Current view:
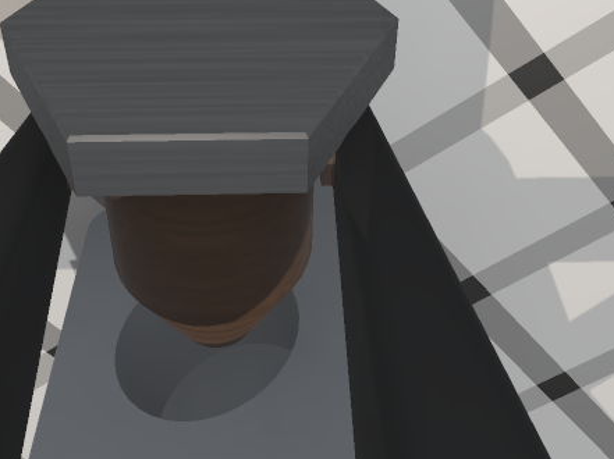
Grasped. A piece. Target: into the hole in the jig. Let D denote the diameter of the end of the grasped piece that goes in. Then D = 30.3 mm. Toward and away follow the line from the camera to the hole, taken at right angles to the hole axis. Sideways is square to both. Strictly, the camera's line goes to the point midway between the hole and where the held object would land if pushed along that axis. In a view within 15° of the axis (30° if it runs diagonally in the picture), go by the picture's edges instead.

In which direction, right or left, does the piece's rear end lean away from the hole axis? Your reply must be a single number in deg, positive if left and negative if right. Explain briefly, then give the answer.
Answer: Tip at [217, 312]
50 mm back along its center line: [203, 73]
If it were straight, that would be at [122, 66]
The difference has a component of 69.8 px right
At about 7.53 px/mm, that's 69.8 / 7.53 = 9.3 mm
Its rear end leans asin(9.3 / 50) = 11° that way, so its tip points left
So: -11
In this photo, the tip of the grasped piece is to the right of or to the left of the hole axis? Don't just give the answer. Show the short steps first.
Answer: Tip at [217, 312], hole at [206, 331]
Gap along the axis ≈ 2.7 mm
Pushed straight in, it lands at [222, 323]
Its miss has a component of 17.5 px right
Scale that way ≈ 6.21 px/mm
Offset = 17.5 / 6.21 = 2.8 mm
So: right
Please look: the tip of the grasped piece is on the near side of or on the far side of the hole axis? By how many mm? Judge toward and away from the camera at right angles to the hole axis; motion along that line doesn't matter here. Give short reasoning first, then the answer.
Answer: Tip at [217, 312], hole at [206, 331]
Gap along the axis ≈ 2.7 mm
Pushed straight in, it lands at [222, 323]
Its miss has a component of 0.7 px to the far side
Scale that way ≈ 4.71 px/mm
Offset = 0.7 / 4.71 = 0.1 mm
So: far side, 0.1 mm
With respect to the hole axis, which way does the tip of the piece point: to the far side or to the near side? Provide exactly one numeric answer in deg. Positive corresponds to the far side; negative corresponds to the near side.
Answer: +8
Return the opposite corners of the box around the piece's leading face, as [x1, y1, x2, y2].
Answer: [179, 280, 256, 347]
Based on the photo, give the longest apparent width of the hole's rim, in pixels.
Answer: 197 px
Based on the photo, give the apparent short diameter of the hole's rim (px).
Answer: 147 px
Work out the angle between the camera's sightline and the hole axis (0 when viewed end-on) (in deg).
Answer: 43°
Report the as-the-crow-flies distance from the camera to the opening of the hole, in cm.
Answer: 15.0 cm
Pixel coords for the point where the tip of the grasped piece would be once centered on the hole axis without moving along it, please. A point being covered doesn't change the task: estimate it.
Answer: [202, 321]
